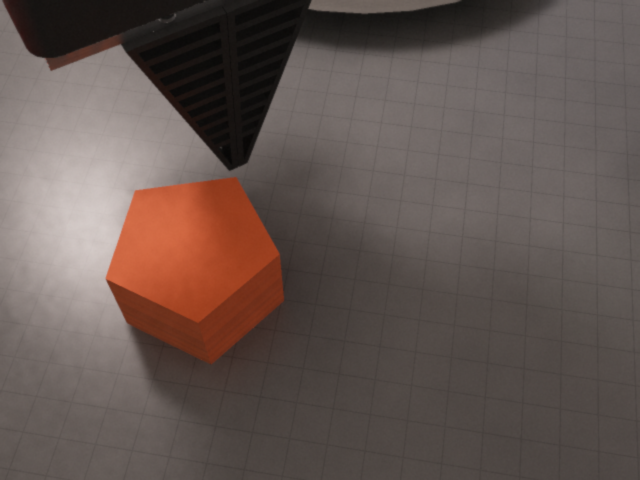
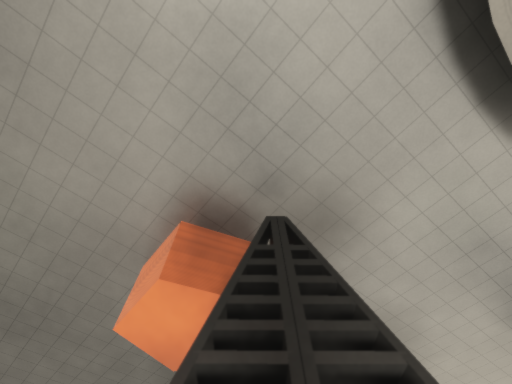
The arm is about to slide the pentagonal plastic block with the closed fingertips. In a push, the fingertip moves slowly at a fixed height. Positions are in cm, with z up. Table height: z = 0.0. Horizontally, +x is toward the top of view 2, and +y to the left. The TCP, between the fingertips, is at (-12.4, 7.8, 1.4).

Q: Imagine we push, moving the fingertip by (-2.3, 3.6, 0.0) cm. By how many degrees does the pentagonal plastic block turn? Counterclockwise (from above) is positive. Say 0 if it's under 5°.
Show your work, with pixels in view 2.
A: The push goes from (275, 224) to (189, 268).
In view 2, it goes mostly left.
The center of mass is at (198, 296). Projected to the push's height, it's at (199, 292).
The push's line passes above the center of mass.
Pushing left, above the center of mass, turns it counterclockwise.
Answer: 21

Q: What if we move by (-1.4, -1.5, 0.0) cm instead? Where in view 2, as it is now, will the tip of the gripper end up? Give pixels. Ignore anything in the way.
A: (310, 252)

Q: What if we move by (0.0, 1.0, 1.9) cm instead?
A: (248, 260)

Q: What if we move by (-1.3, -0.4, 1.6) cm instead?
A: (288, 279)
